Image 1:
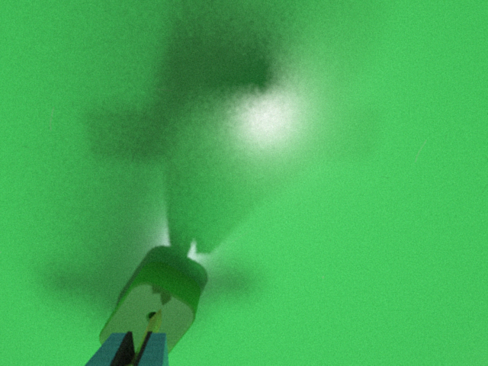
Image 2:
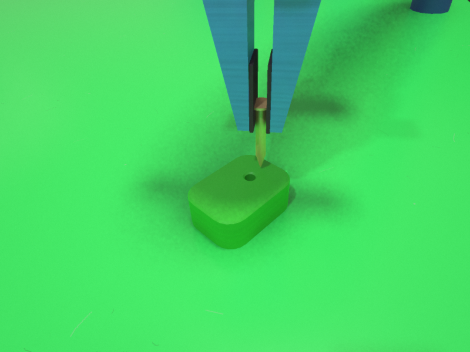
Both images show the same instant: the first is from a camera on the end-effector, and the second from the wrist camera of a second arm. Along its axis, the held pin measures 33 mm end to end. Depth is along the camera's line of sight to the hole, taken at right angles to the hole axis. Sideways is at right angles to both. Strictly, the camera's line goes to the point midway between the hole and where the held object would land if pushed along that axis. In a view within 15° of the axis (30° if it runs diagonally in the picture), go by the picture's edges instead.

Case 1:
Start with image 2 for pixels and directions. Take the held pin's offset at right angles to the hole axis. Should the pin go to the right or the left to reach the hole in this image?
The left
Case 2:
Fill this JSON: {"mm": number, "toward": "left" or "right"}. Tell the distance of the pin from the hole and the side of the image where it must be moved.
{"mm": 5.0, "toward": "left"}
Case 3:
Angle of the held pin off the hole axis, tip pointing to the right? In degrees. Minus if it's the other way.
0
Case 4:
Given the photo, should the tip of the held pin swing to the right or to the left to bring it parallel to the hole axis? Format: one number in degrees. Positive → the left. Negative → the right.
0
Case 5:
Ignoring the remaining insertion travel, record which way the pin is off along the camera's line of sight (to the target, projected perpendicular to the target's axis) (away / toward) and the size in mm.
Away, 5.5 mm
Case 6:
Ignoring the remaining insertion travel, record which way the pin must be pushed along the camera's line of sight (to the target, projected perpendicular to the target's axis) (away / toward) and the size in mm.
Toward, 5.5 mm
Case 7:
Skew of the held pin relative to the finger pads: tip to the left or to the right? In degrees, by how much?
Right, 1°
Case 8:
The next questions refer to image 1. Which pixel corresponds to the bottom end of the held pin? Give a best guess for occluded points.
[161, 309]
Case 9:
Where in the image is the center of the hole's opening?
[153, 317]
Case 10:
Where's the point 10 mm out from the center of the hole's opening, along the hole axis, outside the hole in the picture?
[146, 335]
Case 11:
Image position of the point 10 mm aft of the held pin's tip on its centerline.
[153, 326]
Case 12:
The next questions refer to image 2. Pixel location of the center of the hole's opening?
[250, 176]
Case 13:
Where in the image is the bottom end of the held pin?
[260, 166]
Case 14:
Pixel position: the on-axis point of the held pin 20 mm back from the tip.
[260, 130]
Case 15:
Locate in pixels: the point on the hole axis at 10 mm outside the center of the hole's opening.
[249, 159]
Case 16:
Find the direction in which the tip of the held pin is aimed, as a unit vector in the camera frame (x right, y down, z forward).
[0.05, 0.78, 0.62]
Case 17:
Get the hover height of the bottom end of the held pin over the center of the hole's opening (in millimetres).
1.7 mm
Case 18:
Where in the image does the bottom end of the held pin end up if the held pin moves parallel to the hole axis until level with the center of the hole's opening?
[260, 169]
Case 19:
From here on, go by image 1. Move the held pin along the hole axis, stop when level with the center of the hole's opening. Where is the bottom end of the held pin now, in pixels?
[162, 306]
